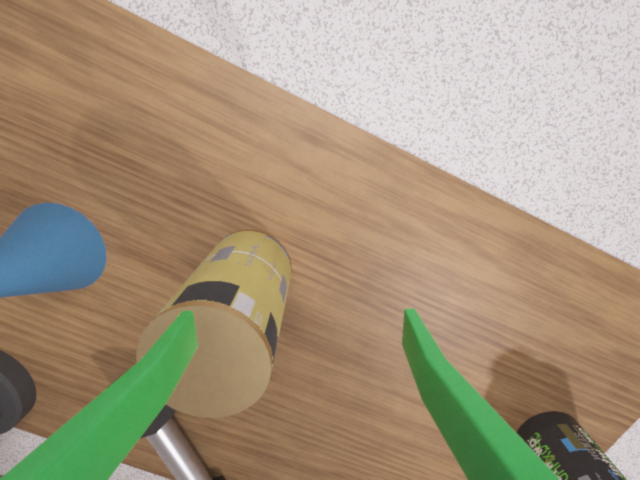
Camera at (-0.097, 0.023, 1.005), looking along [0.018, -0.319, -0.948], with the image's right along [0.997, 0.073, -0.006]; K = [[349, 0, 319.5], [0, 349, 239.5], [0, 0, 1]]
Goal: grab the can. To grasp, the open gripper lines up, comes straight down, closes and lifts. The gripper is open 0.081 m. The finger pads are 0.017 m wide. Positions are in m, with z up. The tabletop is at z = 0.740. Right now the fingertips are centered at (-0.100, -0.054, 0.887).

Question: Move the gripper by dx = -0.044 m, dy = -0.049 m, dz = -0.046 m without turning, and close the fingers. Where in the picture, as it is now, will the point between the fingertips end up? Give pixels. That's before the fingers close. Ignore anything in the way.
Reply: (220, 354)

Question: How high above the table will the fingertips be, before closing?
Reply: 0.101 m

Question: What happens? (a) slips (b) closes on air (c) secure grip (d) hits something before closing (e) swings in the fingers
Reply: c

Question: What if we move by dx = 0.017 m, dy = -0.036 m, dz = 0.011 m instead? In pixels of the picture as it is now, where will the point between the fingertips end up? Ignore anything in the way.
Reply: (335, 424)

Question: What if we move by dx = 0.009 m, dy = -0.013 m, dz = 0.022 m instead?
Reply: (319, 397)

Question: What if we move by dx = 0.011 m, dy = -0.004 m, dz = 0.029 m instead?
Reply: (328, 394)

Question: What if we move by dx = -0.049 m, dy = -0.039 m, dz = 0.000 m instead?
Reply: (177, 401)
